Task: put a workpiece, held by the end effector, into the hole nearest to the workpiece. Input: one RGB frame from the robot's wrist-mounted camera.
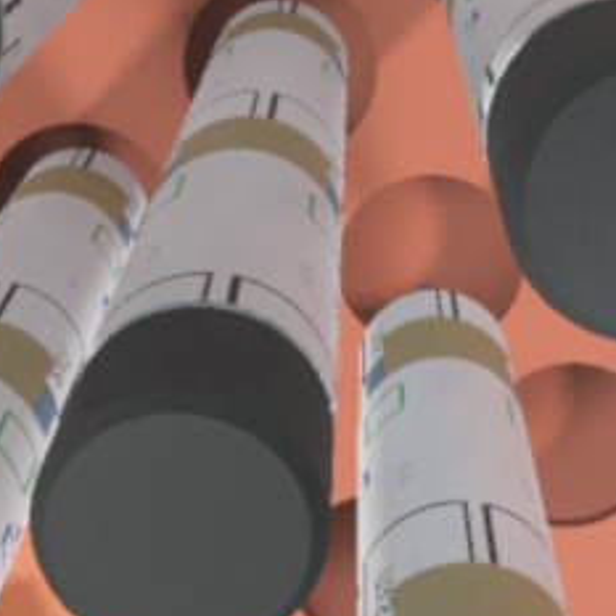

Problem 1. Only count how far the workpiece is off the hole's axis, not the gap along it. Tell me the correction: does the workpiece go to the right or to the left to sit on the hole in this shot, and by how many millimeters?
To the right, 0.9 millimeters

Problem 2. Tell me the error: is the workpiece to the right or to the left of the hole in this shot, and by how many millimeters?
To the left, 0.9 millimeters

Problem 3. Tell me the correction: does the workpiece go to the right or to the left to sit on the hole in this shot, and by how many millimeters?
To the right, 0.9 millimeters
